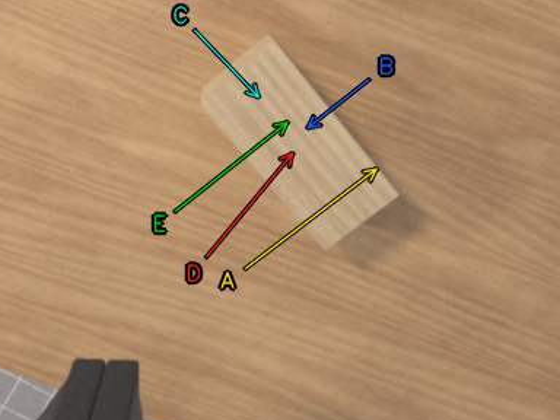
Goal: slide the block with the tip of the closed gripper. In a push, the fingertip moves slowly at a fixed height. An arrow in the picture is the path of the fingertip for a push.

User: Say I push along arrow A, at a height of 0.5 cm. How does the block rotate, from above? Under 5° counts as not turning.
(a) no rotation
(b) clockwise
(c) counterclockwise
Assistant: c
